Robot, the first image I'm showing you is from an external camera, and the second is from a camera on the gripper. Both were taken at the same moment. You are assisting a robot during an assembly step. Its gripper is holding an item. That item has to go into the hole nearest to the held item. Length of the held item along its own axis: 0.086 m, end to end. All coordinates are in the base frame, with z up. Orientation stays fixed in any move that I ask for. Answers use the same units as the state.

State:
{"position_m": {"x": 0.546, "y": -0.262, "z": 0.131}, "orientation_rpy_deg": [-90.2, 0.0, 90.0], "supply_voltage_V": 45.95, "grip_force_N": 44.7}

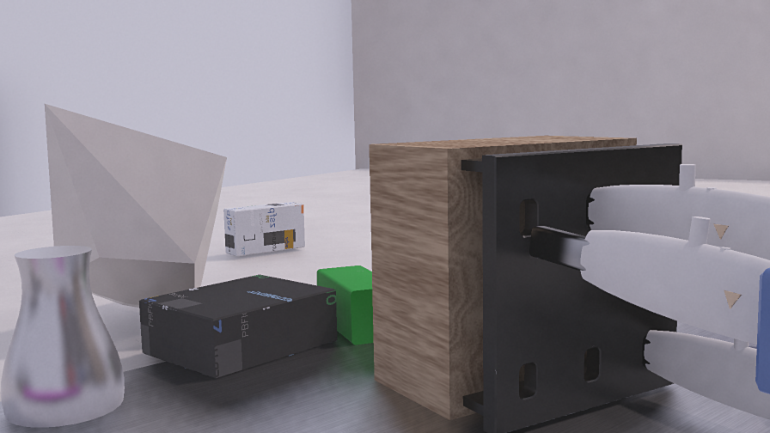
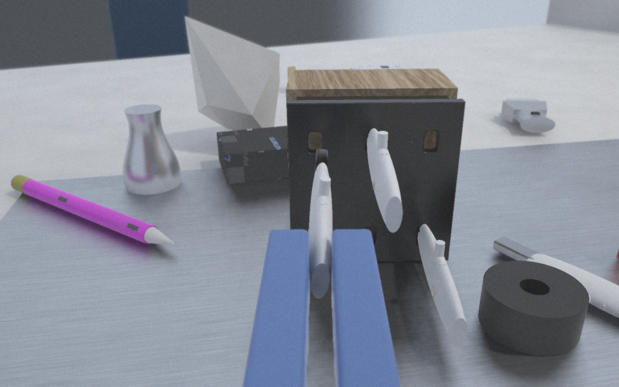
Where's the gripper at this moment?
{"x": 0.546, "y": -0.262, "z": 0.131}
